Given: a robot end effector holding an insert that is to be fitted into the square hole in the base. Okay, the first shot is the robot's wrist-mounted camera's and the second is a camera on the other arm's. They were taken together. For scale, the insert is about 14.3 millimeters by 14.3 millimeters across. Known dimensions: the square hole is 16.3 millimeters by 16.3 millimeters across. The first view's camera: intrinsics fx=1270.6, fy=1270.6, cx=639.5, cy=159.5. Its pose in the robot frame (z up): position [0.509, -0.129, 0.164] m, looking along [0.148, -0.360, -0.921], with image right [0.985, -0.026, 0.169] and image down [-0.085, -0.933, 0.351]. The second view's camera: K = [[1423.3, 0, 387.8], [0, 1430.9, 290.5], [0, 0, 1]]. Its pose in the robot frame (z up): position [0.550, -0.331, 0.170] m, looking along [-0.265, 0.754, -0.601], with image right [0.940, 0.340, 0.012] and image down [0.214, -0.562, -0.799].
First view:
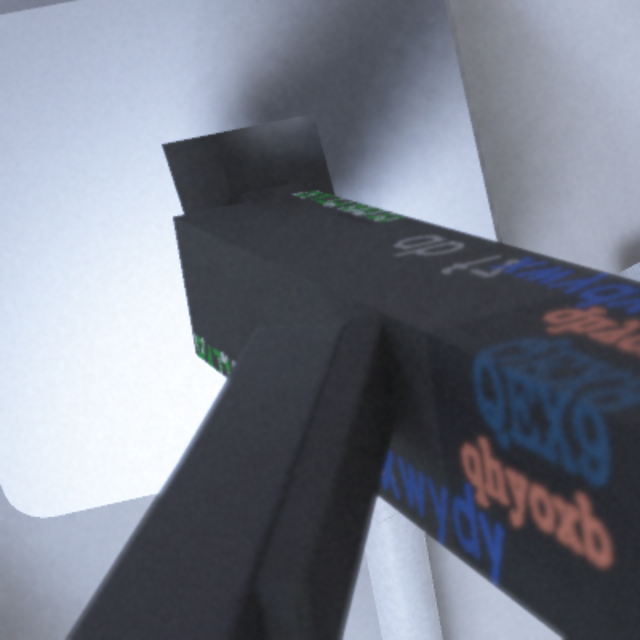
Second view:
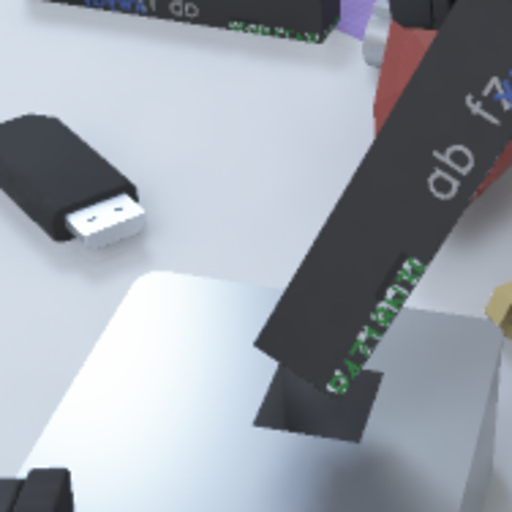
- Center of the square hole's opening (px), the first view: (257, 197)
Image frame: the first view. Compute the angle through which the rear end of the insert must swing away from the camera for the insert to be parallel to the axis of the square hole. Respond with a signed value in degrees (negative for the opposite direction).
21
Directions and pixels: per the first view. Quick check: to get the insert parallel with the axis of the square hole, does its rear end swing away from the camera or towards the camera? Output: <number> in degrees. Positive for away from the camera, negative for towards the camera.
21
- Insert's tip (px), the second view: (311, 353)
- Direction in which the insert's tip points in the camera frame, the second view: [-0.47, 0.74, 0.48]
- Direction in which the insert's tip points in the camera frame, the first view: [-0.55, -0.08, 0.83]
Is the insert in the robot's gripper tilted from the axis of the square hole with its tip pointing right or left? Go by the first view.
Left
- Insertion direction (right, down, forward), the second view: [-0.01, 0.80, 0.60]
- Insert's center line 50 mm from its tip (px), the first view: (467, 375)
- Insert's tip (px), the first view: (253, 269)
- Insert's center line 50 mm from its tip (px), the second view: (488, 68)
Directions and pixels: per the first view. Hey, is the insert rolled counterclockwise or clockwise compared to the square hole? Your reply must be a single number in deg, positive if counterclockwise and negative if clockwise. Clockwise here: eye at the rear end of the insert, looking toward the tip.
-8
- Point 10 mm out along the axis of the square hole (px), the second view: (318, 346)
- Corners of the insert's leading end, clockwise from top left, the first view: (171, 216), (310, 189), (330, 319), (194, 354)
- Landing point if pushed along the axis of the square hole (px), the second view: (312, 413)
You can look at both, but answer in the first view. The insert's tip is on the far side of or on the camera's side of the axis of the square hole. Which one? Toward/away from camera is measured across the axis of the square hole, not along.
Far side
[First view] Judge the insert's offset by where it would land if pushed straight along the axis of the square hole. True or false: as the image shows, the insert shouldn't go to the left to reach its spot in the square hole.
False
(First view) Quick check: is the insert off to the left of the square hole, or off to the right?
It's off to the right.
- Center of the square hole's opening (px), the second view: (319, 398)
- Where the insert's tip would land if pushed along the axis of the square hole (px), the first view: (265, 225)
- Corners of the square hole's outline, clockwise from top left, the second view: (282, 356), (384, 372), (359, 443), (251, 425)
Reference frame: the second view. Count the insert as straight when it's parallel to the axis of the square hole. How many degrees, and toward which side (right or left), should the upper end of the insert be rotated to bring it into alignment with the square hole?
28° to the left
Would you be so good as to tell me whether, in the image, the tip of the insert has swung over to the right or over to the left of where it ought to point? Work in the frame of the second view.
It has swung 28° over to the left.
